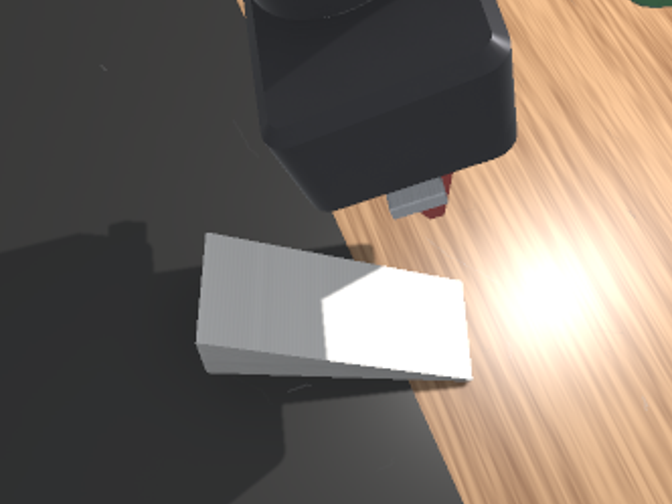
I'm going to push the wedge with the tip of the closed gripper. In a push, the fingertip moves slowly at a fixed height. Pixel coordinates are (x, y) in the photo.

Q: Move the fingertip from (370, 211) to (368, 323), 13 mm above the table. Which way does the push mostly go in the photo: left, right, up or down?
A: down

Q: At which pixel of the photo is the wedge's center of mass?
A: (303, 314)

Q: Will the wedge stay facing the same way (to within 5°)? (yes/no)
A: no
